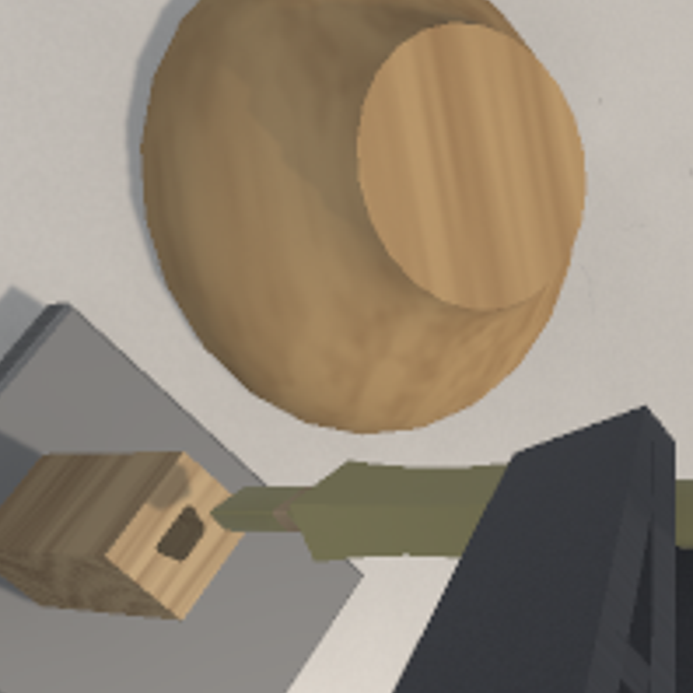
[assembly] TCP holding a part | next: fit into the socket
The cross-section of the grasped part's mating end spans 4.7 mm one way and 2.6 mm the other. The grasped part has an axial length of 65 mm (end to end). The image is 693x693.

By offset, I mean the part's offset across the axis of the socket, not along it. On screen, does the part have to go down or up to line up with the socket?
Down
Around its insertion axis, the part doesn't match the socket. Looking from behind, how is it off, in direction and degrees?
Clockwise by 22°
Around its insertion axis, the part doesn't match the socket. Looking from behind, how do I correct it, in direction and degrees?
Counter-clockwise by 22°
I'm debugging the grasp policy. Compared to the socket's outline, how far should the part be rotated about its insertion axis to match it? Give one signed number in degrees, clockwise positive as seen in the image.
-22°
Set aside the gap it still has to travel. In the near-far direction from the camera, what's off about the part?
It's too far from the camera.
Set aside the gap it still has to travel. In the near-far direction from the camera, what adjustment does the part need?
Move it nearer the camera.
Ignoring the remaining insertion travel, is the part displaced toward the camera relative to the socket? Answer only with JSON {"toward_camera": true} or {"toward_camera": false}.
{"toward_camera": false}
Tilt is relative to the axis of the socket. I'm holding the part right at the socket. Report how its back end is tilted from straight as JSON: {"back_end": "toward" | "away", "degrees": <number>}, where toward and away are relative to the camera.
{"back_end": "away", "degrees": 7}
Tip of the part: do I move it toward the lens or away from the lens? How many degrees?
Away from the lens, 7°
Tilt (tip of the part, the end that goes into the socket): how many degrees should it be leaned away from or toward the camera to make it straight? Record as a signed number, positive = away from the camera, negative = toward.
7°
